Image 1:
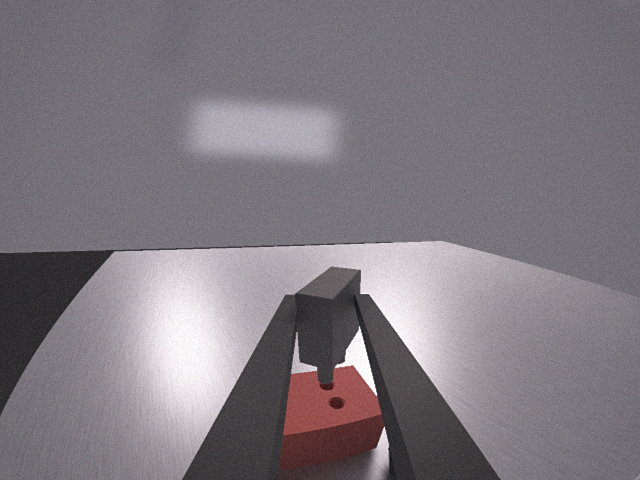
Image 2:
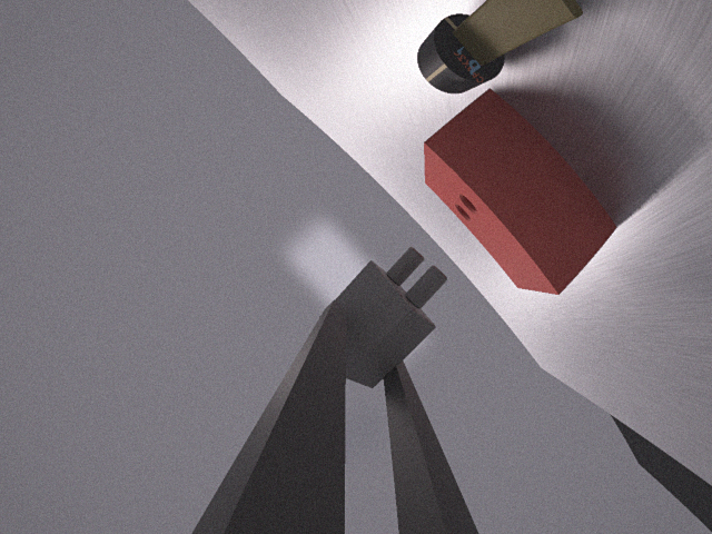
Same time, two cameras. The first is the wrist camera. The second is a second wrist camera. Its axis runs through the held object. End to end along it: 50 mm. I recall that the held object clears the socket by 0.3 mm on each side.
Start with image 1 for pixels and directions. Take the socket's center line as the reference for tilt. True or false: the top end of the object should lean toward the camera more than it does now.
False
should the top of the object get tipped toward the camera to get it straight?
no
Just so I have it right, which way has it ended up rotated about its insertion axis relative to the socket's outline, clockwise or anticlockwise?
Clockwise
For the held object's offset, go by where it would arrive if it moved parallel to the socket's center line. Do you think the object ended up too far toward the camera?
Yes
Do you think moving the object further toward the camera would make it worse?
Yes
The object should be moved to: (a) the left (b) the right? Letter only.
b
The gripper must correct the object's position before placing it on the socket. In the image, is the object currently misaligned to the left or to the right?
To the left
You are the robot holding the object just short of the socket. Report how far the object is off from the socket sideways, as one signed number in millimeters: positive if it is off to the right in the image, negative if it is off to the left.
-2 mm
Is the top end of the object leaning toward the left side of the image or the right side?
Left side
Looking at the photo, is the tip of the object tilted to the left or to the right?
To the right.
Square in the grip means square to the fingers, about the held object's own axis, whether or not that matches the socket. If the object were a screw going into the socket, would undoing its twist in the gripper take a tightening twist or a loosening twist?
It would take a loosening twist of 25 degrees.
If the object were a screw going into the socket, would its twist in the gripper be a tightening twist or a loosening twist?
It would be a tightening twist of 25 degrees.
